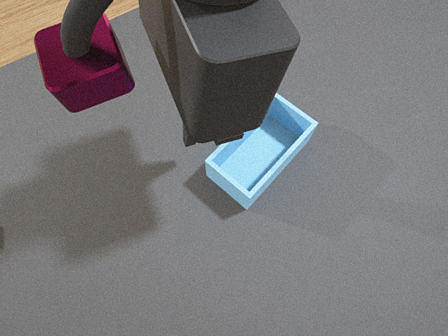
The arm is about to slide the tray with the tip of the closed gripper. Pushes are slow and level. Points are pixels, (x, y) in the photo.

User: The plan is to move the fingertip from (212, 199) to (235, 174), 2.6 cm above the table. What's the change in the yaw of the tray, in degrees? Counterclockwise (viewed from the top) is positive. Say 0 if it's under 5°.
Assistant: 0
